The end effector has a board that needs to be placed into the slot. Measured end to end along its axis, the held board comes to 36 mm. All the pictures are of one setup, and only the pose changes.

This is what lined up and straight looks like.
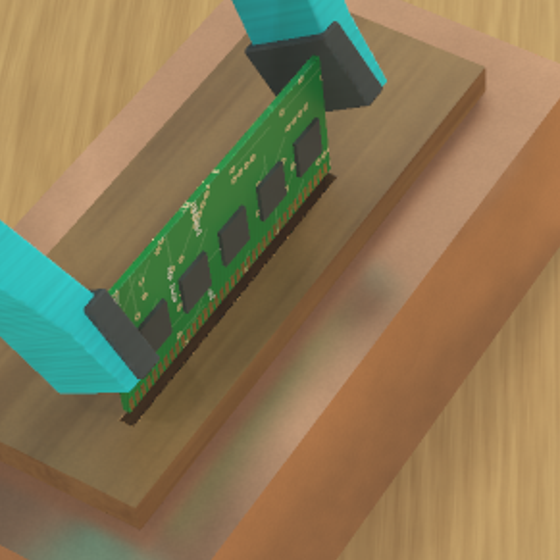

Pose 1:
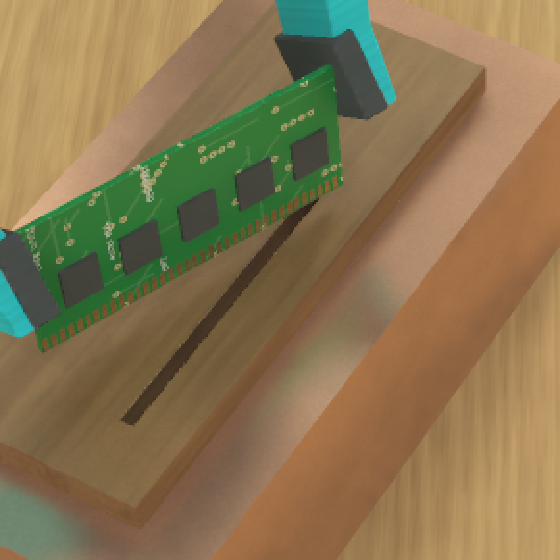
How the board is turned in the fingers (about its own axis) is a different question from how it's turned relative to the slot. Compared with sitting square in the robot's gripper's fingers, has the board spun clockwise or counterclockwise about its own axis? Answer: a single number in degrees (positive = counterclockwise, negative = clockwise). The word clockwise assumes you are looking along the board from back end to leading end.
-3
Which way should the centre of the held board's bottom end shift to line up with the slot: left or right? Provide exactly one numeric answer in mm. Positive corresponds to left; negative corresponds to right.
-6.6
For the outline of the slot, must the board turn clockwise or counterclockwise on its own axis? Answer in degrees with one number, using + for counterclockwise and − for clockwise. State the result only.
22

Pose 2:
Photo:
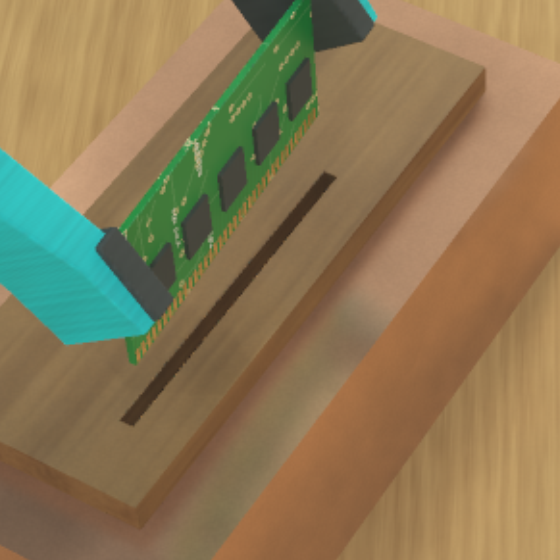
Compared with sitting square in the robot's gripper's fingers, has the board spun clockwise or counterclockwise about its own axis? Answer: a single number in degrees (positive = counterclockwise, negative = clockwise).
0
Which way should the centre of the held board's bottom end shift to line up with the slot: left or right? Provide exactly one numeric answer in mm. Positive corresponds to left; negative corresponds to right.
1.0
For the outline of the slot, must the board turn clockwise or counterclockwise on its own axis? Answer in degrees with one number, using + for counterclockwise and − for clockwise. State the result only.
-5
